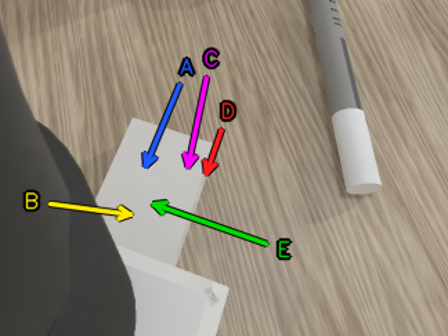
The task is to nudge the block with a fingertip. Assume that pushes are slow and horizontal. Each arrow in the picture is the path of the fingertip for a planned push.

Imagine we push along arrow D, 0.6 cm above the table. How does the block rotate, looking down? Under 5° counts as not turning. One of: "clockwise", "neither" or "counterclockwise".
clockwise
